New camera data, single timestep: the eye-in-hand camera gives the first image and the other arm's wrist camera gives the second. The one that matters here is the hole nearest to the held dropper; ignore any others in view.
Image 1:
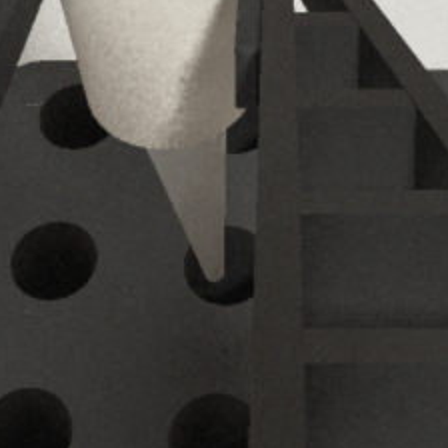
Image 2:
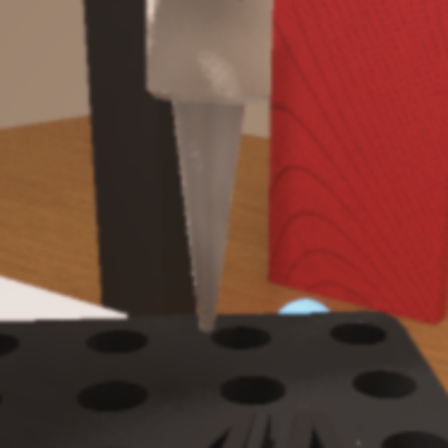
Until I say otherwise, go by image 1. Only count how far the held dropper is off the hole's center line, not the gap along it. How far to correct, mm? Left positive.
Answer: -2 mm
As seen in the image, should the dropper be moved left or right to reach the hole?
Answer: Right
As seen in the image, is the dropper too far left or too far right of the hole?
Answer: Too far left
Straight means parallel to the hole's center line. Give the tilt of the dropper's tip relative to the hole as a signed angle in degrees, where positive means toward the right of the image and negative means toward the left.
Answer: +5°
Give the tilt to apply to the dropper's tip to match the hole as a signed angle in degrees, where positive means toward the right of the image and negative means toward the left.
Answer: -5°
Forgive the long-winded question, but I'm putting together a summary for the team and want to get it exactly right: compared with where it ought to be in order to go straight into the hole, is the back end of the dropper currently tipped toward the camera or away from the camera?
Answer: Away
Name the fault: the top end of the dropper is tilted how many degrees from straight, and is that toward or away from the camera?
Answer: 2 degrees away from the camera
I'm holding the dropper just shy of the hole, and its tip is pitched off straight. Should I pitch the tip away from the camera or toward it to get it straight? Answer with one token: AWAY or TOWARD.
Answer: AWAY
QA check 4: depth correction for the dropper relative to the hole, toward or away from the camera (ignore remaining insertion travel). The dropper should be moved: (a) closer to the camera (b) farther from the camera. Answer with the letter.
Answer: b
